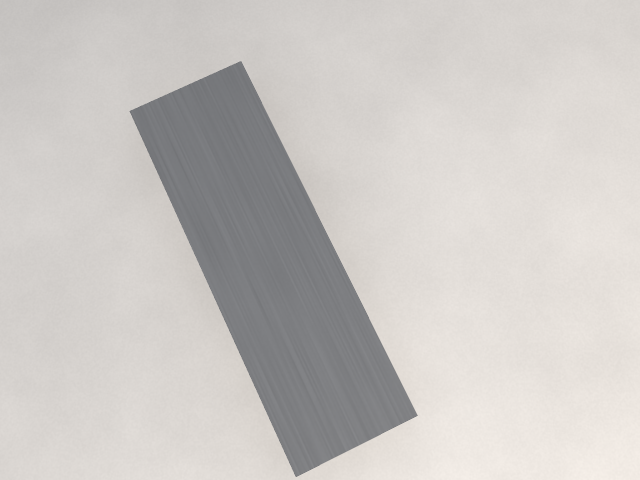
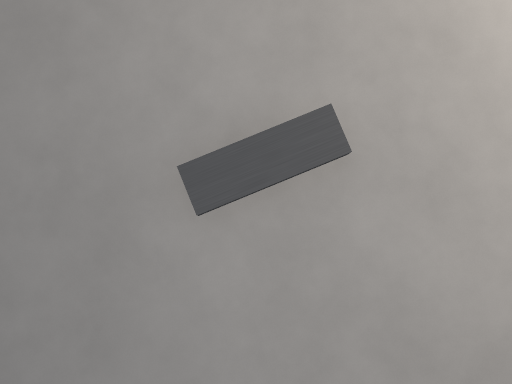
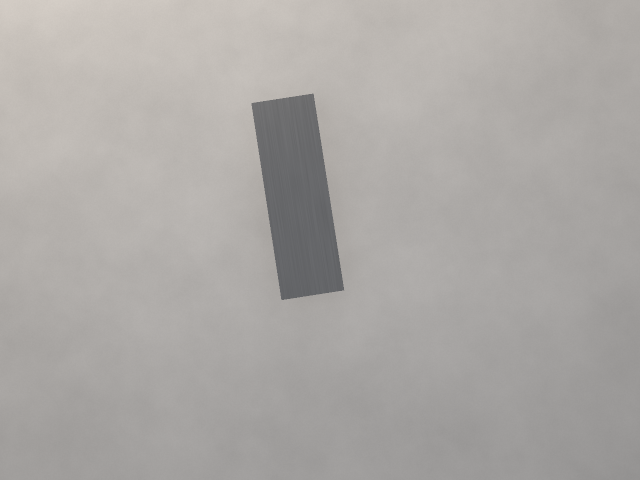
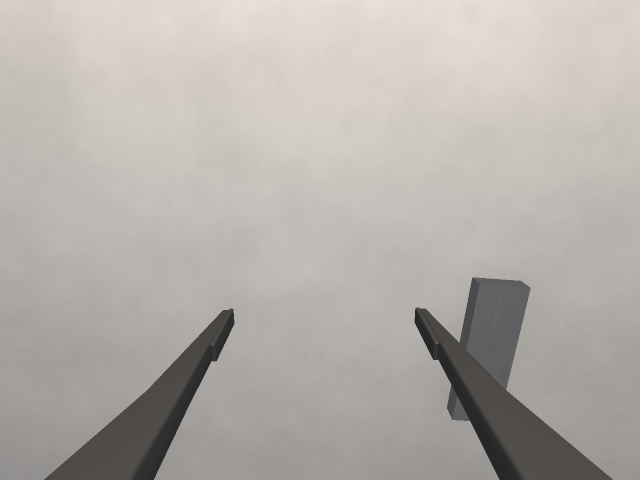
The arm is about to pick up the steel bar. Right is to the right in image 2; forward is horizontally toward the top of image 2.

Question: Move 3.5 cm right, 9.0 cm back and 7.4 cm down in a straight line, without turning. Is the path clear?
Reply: Yes.
